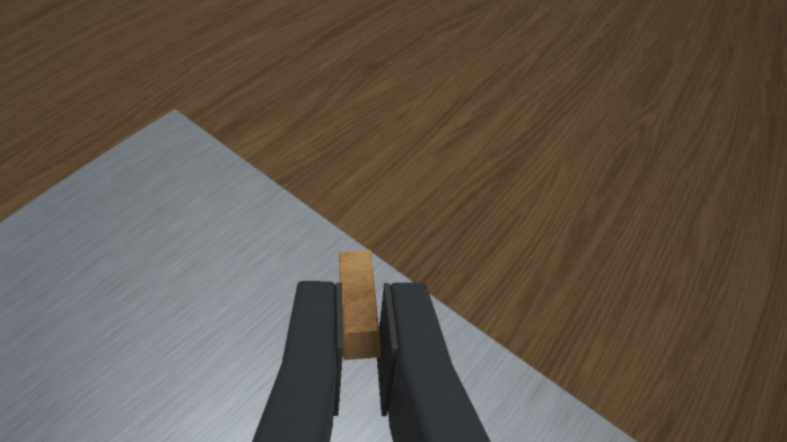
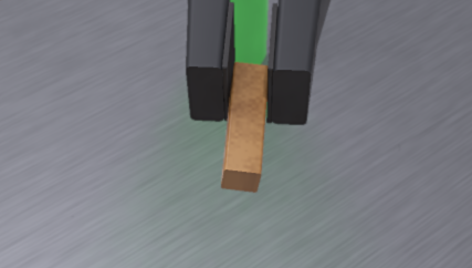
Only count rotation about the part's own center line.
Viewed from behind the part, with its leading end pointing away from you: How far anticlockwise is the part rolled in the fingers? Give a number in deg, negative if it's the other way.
7.2

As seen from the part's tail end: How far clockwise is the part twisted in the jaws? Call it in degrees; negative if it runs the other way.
-7.2

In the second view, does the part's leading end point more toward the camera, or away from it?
toward

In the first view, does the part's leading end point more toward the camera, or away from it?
away
